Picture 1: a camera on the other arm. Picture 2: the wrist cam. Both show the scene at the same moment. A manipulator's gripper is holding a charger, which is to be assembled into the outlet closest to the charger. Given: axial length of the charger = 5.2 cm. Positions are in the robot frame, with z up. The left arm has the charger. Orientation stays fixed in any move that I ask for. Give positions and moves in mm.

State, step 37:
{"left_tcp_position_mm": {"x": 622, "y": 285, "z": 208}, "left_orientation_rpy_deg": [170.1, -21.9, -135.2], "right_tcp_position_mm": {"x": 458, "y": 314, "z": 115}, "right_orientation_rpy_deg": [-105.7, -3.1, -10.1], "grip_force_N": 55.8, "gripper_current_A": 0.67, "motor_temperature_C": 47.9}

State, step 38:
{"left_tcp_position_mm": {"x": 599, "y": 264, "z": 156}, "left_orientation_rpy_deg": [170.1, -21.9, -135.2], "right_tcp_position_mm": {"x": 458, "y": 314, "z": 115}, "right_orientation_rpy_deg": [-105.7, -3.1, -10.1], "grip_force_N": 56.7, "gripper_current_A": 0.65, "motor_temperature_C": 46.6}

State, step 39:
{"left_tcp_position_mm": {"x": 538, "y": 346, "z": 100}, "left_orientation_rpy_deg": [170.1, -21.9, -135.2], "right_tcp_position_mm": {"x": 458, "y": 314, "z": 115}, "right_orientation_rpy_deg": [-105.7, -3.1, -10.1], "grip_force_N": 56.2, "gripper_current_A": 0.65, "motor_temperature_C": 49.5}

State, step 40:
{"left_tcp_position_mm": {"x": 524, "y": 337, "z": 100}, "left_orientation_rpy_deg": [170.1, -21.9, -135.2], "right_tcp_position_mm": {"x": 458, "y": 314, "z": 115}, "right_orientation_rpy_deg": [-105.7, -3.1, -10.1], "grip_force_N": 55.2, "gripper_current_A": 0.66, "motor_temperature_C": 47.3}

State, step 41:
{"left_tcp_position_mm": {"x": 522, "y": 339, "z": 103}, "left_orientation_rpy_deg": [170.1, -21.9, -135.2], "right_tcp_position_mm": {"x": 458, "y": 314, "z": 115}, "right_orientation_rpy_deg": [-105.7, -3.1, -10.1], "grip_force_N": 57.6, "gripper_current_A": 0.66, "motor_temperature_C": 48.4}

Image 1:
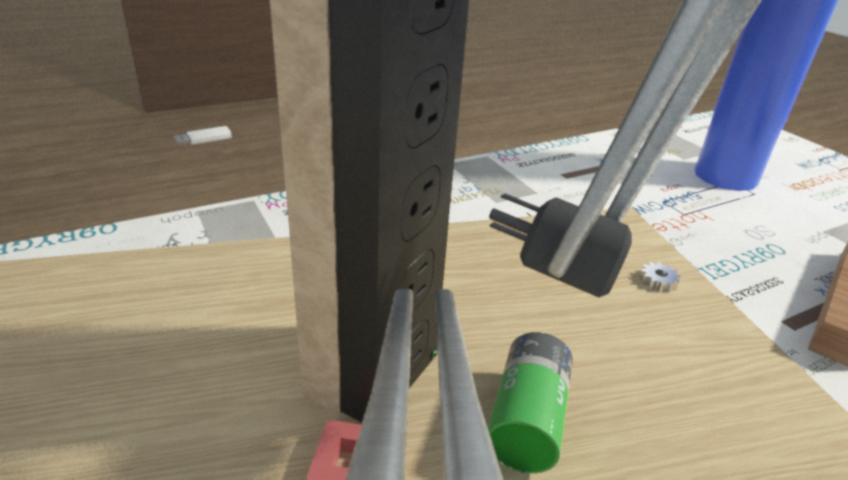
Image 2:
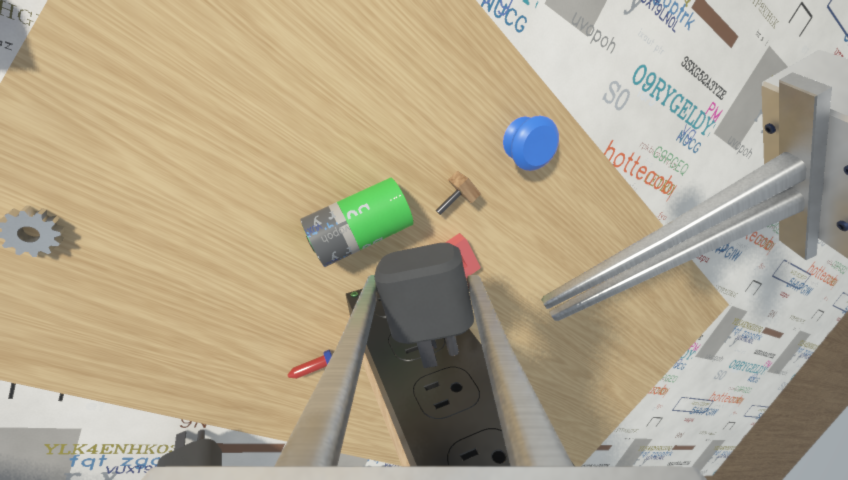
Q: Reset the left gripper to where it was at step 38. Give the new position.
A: {"x": 599, "y": 264, "z": 156}
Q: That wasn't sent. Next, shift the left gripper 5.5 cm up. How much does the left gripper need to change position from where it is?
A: {"x": 0, "y": 0, "z": 55}
